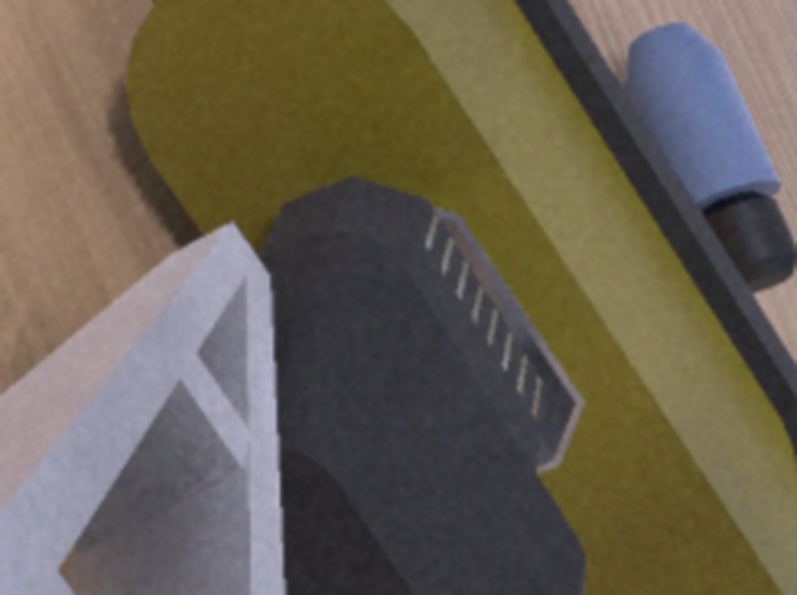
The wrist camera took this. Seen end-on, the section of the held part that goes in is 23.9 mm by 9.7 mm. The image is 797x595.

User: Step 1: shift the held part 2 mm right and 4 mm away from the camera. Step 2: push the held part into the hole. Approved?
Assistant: Not yet. Tilt the held part's tail end 3.5° right and 2.6° toward the camera, pivoting on its leading end. Then make that move, and guide it straight in.

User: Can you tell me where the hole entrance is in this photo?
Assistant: (454, 338)

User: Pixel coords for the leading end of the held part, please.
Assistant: (429, 314)

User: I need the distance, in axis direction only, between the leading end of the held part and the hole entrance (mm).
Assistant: 3

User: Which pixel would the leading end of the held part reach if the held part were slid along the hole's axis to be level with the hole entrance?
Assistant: (433, 288)

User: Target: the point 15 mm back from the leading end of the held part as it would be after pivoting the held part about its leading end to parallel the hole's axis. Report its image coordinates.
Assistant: (402, 472)
